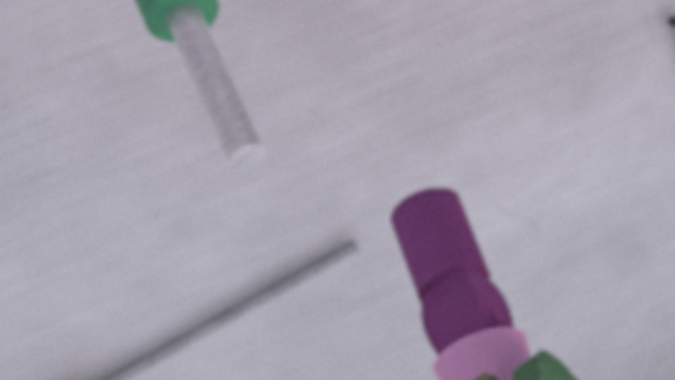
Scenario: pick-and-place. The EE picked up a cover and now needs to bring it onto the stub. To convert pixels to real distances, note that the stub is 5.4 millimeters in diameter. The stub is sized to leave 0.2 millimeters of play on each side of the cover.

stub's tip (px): [248, 157]
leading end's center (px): [424, 208]
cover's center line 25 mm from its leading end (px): [479, 352]
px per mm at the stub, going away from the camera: 4.5
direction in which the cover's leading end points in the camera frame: [-0.34, -0.81, 0.47]
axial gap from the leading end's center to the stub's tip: 11 mm
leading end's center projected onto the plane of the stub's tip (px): [396, 155]
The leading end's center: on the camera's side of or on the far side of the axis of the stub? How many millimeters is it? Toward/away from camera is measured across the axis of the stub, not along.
far side, 15 mm
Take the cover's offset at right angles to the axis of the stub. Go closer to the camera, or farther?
Closer.
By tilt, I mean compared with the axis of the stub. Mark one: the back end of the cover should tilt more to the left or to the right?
right
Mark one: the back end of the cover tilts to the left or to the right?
left
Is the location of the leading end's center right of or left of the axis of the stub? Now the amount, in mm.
right, 19 mm
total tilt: 6°
